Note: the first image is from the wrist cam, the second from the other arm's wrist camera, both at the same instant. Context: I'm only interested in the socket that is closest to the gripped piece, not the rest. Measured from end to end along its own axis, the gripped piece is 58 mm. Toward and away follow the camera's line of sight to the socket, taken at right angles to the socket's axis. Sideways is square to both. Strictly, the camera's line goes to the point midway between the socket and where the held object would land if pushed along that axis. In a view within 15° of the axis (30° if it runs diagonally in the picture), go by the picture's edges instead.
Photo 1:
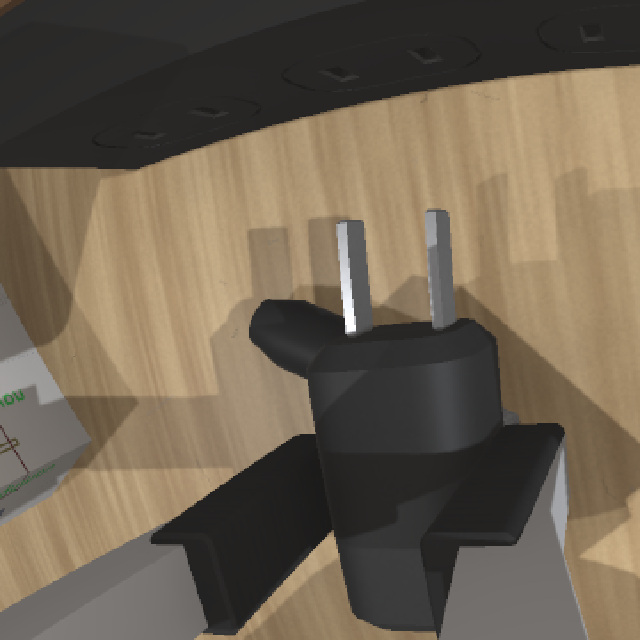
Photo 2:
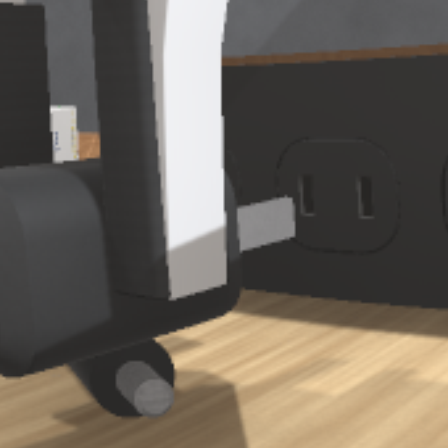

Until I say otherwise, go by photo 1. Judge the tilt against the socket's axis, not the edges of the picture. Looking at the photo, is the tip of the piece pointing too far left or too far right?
It's pointing too far right.
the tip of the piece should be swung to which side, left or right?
left
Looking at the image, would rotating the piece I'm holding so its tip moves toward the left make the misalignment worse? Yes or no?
No
